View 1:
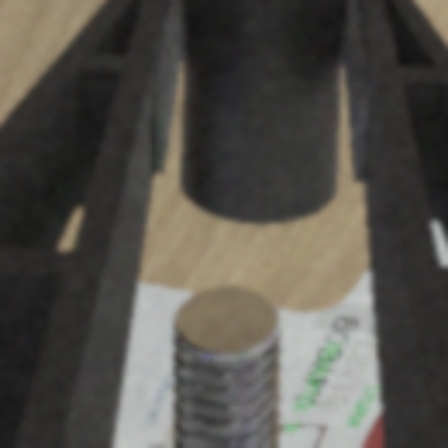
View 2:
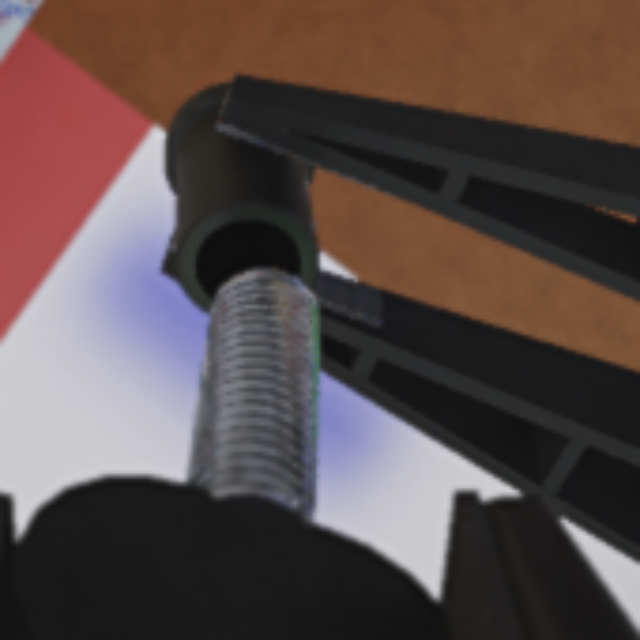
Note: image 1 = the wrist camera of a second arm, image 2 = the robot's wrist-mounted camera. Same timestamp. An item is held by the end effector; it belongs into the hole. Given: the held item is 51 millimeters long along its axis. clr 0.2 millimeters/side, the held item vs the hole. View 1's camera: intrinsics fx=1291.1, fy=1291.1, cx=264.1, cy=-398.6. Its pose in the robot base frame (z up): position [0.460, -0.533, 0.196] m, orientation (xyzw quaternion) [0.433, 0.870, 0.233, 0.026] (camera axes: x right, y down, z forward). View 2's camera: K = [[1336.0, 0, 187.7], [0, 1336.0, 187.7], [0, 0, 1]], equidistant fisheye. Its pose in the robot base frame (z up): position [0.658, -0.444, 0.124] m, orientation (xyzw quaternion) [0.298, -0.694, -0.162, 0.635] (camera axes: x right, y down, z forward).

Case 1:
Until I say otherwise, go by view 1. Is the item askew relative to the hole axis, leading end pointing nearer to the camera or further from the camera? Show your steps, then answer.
Leading end at [227, 318]
10 mm back along its center line: [226, 420]
If it were straight, that would be at [223, 427]
The difference has a component of 6.5 px further from the camera
At about 7.24 px/mm, that's 6.5 / 7.24 = 0.9 mm
Its rear end leans asin(0.9 / 10) = 5° that way, so its leading end points nearer to the camera
So: nearer
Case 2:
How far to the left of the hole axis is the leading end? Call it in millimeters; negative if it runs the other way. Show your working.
Leading end at [227, 318], hole at [258, 187]
Gap along the axis ≈ 11.8 mm
Pushed straight in, it lands at [231, 187]
Its miss has a component of 26.8 px to the left
Scale that way ≈ 11.12 px/mm
Offset = 26.8 / 11.12 = 2.4 mm
So: 2.4
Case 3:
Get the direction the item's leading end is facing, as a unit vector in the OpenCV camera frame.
[0.01, -0.99, -0.11]
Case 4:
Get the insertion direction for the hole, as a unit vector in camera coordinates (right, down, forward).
[0.04, -1.00, -0.02]
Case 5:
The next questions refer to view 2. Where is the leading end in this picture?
[265, 313]
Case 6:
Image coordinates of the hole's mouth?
[248, 265]
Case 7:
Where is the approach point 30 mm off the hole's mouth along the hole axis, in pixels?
[262, 461]
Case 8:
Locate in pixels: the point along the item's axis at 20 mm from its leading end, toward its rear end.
[253, 452]
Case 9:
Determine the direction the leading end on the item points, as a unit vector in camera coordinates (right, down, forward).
[0.09, -0.46, 0.88]
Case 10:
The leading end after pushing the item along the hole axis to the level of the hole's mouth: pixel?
[259, 246]
